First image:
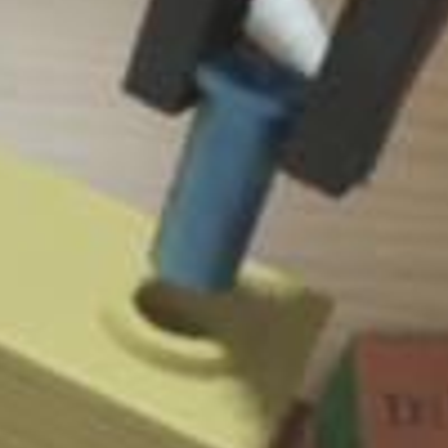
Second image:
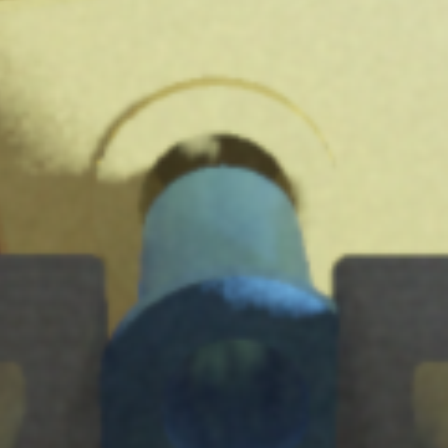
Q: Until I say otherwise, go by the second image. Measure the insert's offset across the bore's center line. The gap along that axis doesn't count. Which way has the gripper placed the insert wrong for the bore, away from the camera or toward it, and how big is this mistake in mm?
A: Away from the camera, 0.8 mm.

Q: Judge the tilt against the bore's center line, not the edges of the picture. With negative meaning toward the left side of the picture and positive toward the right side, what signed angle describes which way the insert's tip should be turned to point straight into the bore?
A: +1.5°
